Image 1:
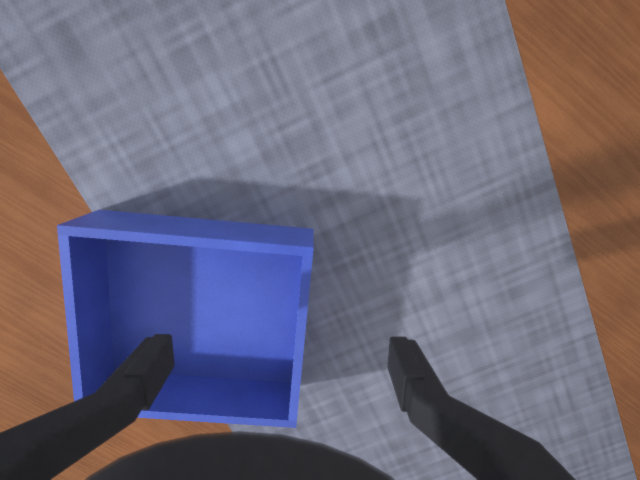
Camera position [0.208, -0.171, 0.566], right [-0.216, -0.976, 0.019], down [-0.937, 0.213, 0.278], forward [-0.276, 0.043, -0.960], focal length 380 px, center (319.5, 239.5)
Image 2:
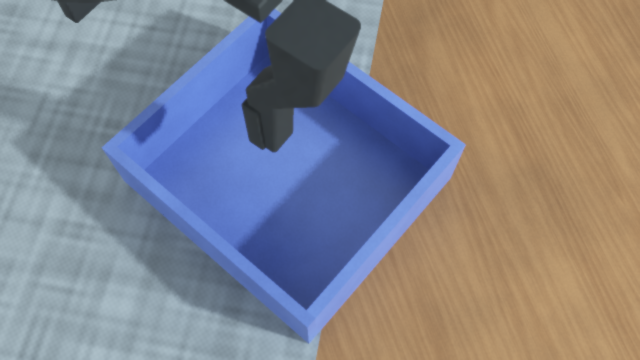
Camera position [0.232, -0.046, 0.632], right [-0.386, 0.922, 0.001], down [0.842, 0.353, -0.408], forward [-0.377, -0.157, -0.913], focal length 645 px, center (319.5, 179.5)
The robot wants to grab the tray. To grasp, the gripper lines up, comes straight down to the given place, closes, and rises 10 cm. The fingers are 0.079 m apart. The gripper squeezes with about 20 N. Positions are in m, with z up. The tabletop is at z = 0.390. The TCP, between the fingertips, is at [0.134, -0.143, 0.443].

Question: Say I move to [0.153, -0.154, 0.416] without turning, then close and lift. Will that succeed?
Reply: Yes.

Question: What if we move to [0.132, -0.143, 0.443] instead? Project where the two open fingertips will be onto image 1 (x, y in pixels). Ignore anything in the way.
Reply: [175, 355] and [389, 357]

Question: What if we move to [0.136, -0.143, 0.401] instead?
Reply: [203, 297] and [370, 299]

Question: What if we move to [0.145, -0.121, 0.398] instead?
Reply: [154, 285] and [321, 288]

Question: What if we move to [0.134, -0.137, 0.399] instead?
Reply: [194, 301] and [358, 303]
